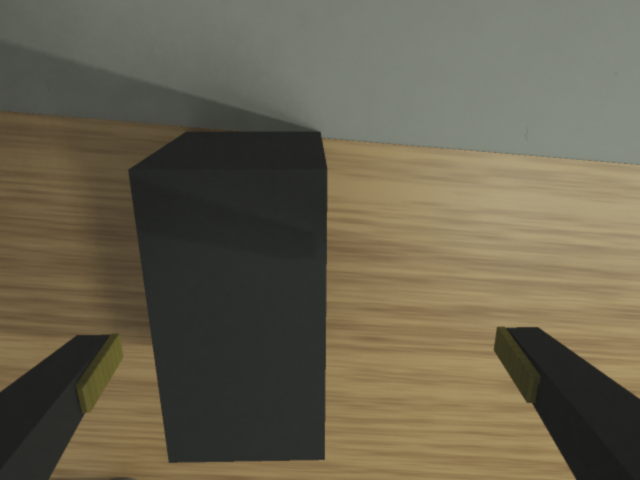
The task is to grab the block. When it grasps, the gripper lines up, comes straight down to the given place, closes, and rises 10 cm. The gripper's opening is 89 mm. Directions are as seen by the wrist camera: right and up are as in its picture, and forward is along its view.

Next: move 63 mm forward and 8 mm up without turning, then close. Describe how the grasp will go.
A finger hits the block on the way in.

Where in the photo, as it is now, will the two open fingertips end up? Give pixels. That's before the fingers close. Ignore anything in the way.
(192, 285) and (434, 281)

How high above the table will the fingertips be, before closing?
33 mm

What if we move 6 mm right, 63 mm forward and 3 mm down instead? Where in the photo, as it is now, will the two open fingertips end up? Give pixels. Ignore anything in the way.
(209, 315) and (451, 311)

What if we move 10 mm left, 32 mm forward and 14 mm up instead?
(130, 277) and (423, 272)

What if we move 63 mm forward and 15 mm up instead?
(192, 266) and (433, 262)

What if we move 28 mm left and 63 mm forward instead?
(116, 307) and (358, 303)
